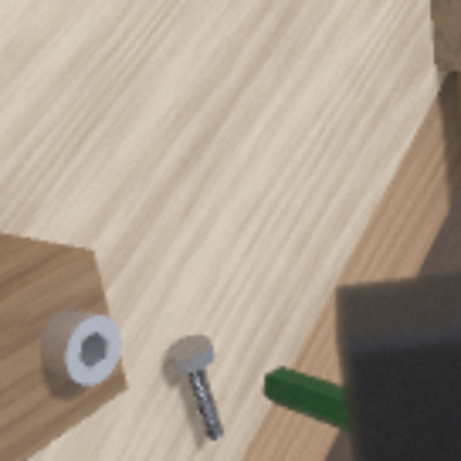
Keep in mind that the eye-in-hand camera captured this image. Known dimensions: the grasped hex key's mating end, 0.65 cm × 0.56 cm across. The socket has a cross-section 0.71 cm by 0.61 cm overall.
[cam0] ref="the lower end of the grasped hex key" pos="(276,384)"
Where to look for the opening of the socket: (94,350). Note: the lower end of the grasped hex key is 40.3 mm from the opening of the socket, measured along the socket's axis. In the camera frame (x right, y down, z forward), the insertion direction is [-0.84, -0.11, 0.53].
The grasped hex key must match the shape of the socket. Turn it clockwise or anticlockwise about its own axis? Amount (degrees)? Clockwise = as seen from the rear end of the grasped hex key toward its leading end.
Hard to tell from this view: probably between 23 degrees clockwise and 8 degrees anticlockwise. A closer look or another angle would help.
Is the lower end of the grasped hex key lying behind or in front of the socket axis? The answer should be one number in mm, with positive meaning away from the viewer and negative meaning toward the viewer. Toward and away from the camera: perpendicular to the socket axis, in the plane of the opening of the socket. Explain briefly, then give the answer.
Leading end at (276,384), socket at (94,350)
Gap along the axis ≈ 40.3 mm
Pushed straight in, it lands at (111,341)
Its miss has a component of 12.8 px away from the viewer
Scale that way ≈ 3.87 px/mm
Offset = 12.8 / 3.87 = 3.3 mm
Final answer: +3.3
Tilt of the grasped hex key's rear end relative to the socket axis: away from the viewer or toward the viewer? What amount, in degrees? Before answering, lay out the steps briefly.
If it were straight, the grasped hex key would be seen about 55° from end-on
It's seen about 36° from end-on
Its rear end leans 55 - 36 = 19° toward the viewer, so its leading end points away from the viewer
Final answer: 19 degrees toward
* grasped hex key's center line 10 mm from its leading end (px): (310,396)
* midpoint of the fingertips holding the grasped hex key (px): (443,413)
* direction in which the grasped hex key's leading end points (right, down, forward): [-0.63, -0.06, 0.77]
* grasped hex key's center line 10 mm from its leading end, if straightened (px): (324,397)
